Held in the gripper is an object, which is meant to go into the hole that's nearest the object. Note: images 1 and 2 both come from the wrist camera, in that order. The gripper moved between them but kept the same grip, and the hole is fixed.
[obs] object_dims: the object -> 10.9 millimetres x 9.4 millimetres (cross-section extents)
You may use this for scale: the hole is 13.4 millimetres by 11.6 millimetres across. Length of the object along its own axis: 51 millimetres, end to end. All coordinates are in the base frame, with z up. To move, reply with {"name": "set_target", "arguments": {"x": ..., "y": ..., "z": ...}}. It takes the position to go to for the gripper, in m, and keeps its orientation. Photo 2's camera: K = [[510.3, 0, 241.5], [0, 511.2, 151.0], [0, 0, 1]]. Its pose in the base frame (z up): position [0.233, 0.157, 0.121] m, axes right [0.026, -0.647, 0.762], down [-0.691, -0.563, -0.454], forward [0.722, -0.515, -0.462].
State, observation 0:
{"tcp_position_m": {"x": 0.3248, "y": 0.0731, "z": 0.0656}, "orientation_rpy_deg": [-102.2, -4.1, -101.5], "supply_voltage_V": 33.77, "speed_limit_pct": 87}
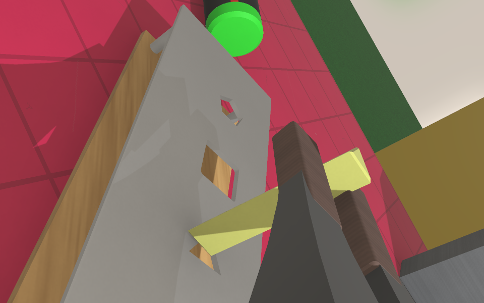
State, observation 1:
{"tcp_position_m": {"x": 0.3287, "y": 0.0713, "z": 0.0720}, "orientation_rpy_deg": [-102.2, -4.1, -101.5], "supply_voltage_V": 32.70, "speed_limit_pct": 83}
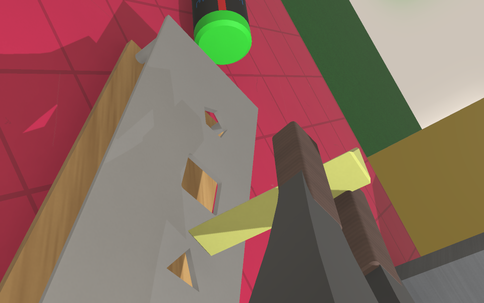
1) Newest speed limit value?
83%
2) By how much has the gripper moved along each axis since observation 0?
{"x": 0.0039, "y": -0.0018, "z": 0.0064}
